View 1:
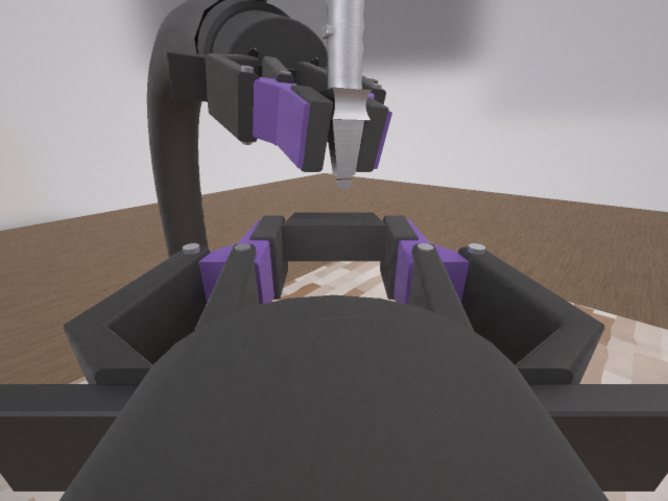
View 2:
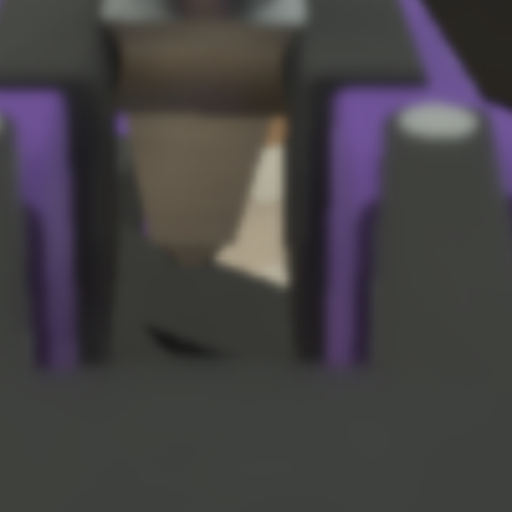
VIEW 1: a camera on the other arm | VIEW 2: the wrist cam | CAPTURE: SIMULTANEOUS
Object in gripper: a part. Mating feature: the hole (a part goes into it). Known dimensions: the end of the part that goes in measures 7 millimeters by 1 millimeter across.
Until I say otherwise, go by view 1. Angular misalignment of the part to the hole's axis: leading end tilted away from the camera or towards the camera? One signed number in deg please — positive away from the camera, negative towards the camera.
+5

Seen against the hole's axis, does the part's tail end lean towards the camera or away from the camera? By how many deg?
5° towards

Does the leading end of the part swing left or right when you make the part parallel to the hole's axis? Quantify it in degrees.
0°

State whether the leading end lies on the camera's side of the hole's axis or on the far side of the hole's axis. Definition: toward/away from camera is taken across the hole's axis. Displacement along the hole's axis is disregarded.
Camera's side

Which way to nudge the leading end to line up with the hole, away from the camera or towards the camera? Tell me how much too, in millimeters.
2.2 mm away

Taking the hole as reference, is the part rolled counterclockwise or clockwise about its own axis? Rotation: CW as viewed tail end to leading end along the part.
Counterclockwise
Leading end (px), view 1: (343, 188)
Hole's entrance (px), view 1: (343, 215)
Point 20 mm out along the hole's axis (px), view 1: (343, 164)
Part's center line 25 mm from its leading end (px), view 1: (344, 119)
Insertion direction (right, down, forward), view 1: [0.00, 0.97, 0.24]
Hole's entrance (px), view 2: (184, 348)
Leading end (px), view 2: (191, 263)
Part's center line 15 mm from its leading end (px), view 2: (196, 147)
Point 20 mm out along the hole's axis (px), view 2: (182, 219)
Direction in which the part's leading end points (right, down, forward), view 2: [-0.06, 0.72, 0.69]
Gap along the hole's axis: 10.8 mm
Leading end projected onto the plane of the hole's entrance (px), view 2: (192, 330)
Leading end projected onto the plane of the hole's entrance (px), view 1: (343, 216)

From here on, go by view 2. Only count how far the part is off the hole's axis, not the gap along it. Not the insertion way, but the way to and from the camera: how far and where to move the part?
2.1 mm closer to the camera

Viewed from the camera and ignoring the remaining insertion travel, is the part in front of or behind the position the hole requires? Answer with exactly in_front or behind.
behind
